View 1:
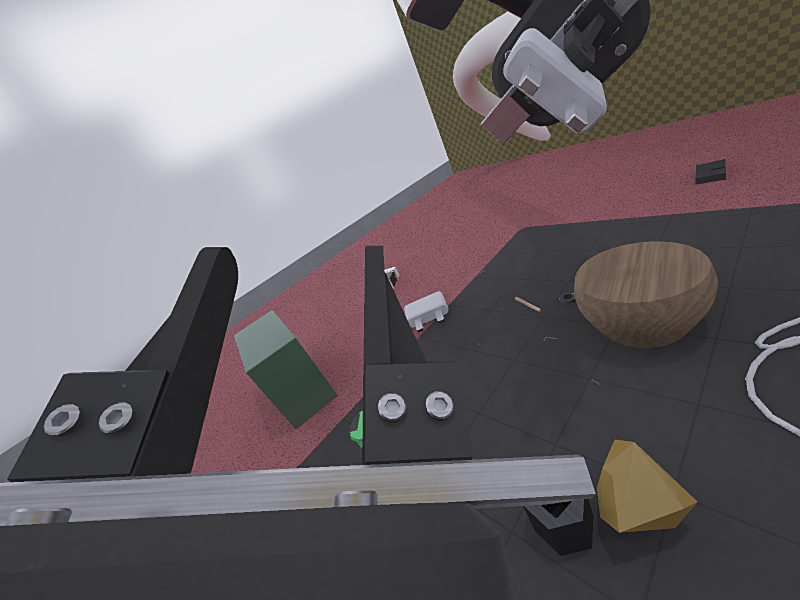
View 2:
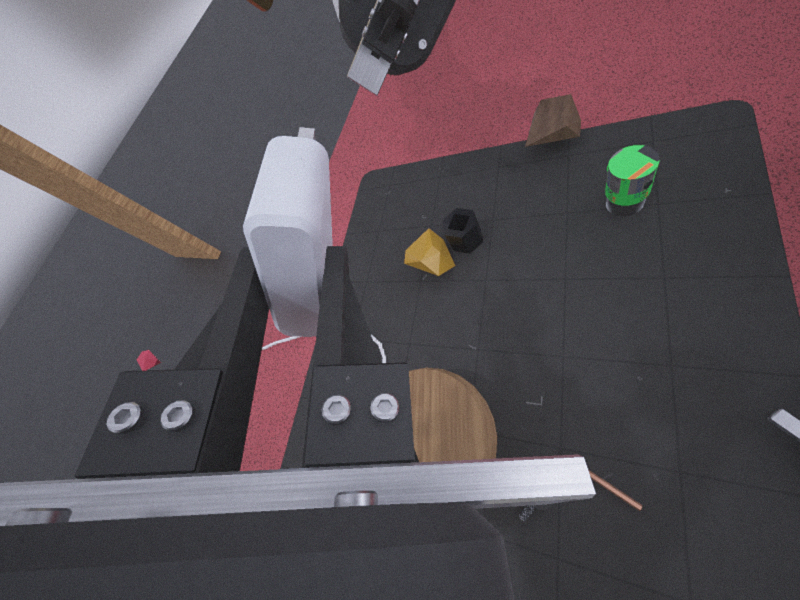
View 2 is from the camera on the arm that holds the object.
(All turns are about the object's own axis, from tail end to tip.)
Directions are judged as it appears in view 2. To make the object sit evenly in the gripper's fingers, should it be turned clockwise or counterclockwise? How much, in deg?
5.2° counterclockwise

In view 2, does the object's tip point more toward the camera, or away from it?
away

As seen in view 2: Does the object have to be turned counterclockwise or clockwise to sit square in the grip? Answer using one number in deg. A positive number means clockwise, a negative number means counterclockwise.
-5.2

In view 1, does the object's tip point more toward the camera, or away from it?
toward
